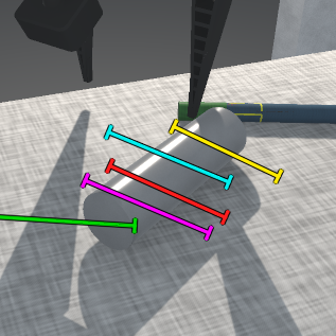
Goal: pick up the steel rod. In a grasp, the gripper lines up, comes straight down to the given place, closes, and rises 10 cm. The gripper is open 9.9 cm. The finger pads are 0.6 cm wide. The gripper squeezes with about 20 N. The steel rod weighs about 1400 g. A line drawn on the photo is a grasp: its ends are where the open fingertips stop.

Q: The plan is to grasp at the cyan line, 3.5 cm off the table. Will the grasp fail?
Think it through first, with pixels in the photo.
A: Open fingertips: (108, 132) and (228, 182)
Way in: clear.
The fingers overlap it by 0.6 cm from their tips.
They meet a corner or a slope.
That's too steep for friction to hold.
Answer: Yes
